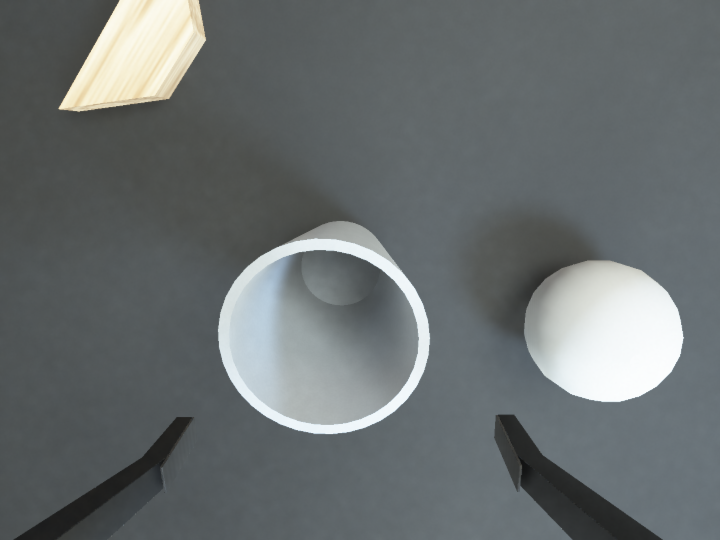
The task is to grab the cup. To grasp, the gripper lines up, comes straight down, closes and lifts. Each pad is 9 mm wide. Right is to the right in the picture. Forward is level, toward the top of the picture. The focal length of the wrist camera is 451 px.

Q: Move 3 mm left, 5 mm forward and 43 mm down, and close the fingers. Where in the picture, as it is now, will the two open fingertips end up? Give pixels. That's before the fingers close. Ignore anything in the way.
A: (223, 357) and (460, 354)

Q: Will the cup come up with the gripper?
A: No.

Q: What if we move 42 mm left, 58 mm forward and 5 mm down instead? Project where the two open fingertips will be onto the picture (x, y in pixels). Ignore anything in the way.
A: (56, 262) and (374, 257)
